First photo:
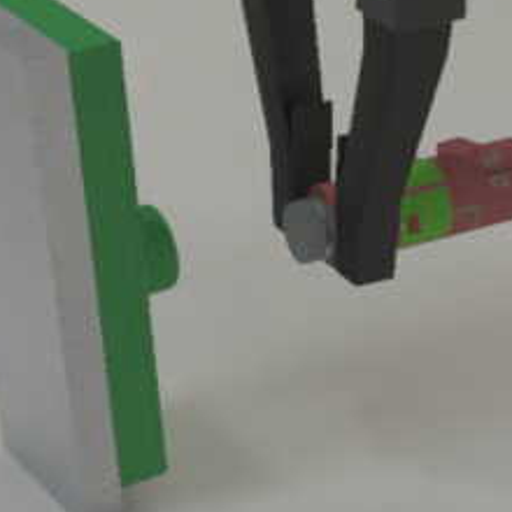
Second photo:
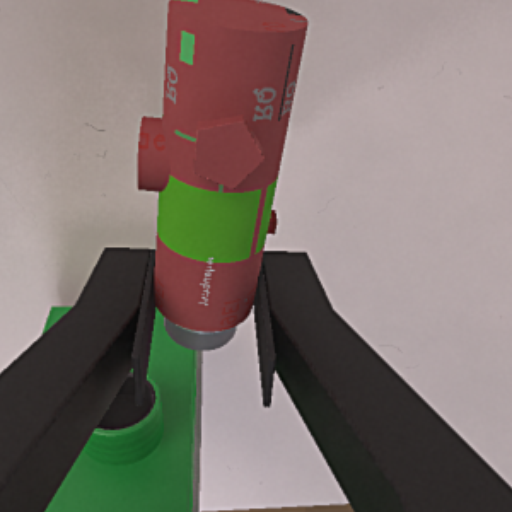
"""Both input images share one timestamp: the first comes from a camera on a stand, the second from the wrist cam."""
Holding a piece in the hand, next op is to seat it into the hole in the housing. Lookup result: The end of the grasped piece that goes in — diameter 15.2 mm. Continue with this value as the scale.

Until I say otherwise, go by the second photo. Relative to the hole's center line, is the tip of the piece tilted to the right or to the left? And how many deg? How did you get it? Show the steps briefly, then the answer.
Tip at [199, 326]
50 mm back along its center line: [229, 86]
If it were straight, that would be at [195, 84]
The difference has a component of 33.7 px to the right
At about 6.43 px/mm, that's 33.7 / 6.43 = 5.2 mm
Its tail end leans asin(5.2 / 50) = 6° that way, so its tip points to the left
=> left, 6 degrees
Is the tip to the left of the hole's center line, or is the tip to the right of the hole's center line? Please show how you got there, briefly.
Tip at [199, 326], hole at [117, 399]
Gap along the axis ≈ 26.4 mm
Pushed straight in, it lands at [201, 409]
Its miss has a component of 83.3 px to the right
Scale that way ≈ 4.16 px/mm
Offset = 83.3 / 4.16 = 20.0 mm
=> right
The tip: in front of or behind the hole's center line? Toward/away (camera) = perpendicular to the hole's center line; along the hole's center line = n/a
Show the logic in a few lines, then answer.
The second photo: tip at [199, 326], hole at [117, 399]
The first photo: tip at [294, 234], hole at [159, 246]
Let g be the gap along the axis, d the offset away from the second photo's camera, and s the offset to the right in the second photo
s ≈ 20.0 mm
In the second photo it looks 11.6 mm out along the axis: 0.67 g + 0.74 d - 0.08 s = 11.6
In the first photo it looks 31.9 mm out along the axis: 0.93 g - 0.22 d + 0.3 s = 31.9
Solving: g = 26.4 mm, d = -6.1 mm
=> in front
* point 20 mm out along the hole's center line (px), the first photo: [231, 223]
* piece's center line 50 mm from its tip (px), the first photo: [479, 186]
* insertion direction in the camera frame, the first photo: [-0.87, 0.32, -0.37]
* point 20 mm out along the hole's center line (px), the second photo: [107, 339]
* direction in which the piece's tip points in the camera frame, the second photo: [-0.12, 0.77, 0.63]
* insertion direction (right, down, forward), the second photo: [-0.01, 0.77, 0.64]
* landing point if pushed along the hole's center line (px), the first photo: [198, 265]
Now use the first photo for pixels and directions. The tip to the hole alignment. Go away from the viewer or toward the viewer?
away
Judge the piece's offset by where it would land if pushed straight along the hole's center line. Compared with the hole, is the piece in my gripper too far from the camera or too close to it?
It's too close to the camera.
